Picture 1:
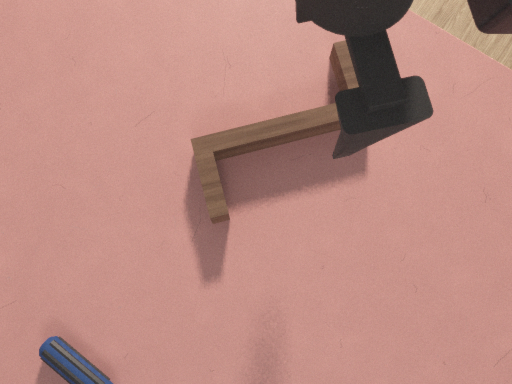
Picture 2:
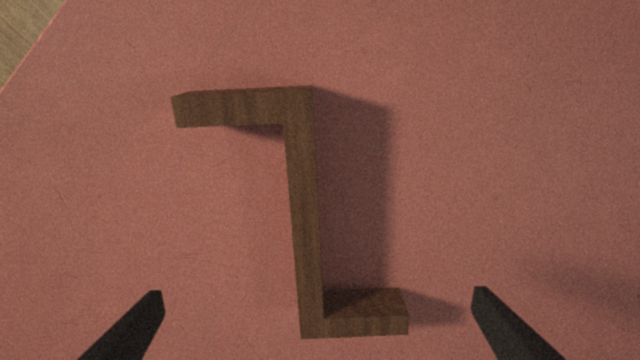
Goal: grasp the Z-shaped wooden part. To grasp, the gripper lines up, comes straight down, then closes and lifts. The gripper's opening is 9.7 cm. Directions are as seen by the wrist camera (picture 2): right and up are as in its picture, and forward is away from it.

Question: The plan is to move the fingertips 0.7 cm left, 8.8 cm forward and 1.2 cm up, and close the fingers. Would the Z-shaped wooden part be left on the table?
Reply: No

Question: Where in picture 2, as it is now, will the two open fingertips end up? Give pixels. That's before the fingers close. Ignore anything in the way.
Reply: (221, 226) and (391, 224)

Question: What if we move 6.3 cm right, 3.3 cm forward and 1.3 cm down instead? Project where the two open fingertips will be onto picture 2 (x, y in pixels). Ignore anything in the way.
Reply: (355, 306) and (591, 303)
